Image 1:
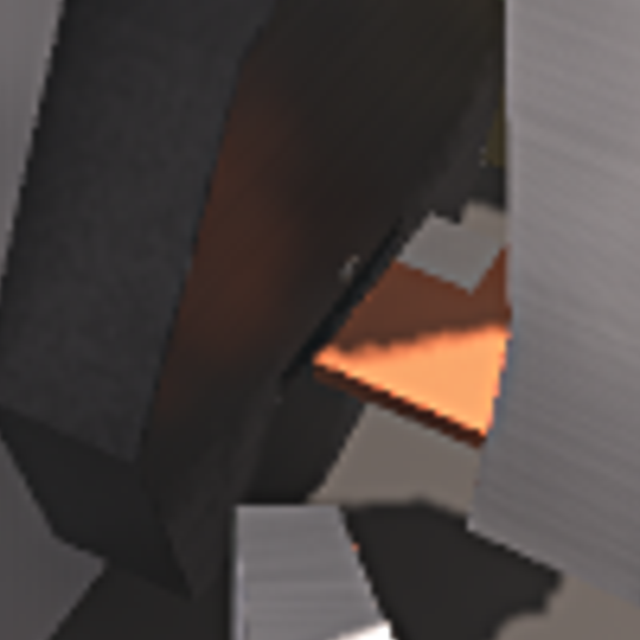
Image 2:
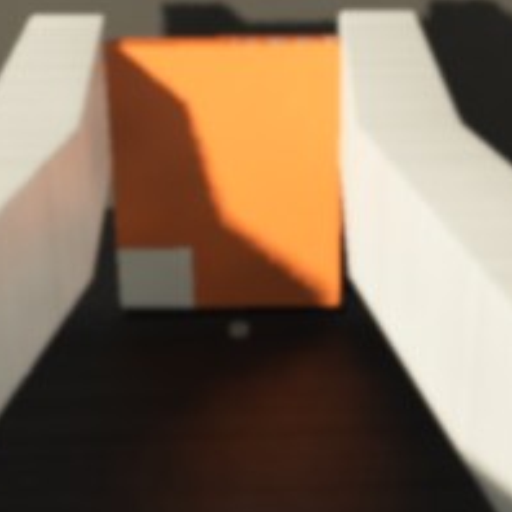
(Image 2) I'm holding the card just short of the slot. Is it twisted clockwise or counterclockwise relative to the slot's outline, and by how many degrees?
Clockwise, 2.2 degrees.
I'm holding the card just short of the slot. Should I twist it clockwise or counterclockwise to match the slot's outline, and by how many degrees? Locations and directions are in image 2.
Counterclockwise, 2.2 degrees.
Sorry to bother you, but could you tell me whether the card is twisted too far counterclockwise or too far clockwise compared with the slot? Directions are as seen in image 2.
Clockwise
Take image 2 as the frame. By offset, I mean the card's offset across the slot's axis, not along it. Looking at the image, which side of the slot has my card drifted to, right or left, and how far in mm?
Left, 0.9 mm
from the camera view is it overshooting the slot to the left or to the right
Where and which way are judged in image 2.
to the left
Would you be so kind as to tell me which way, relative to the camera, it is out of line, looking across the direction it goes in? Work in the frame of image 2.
Toward the camera
